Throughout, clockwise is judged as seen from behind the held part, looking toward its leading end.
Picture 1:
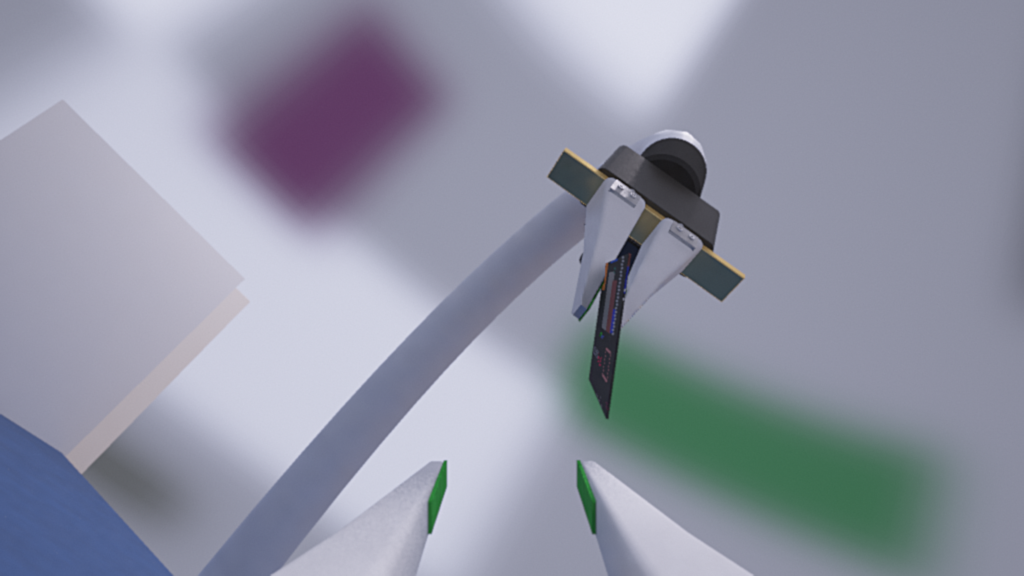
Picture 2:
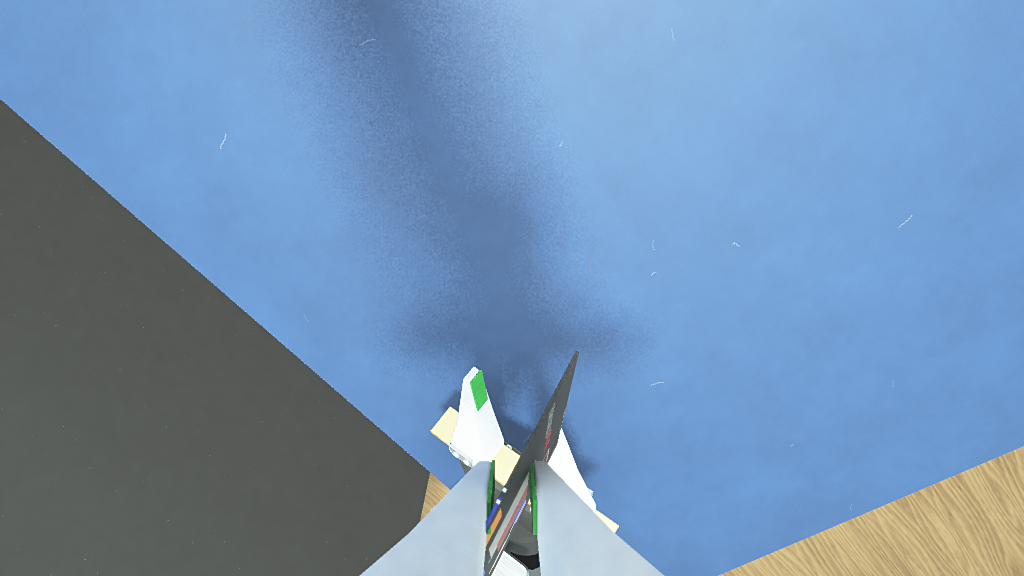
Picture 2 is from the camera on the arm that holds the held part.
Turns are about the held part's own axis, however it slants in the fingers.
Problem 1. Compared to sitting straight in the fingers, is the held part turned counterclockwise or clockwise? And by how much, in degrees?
28° clockwise

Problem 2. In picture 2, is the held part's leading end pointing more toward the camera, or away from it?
away
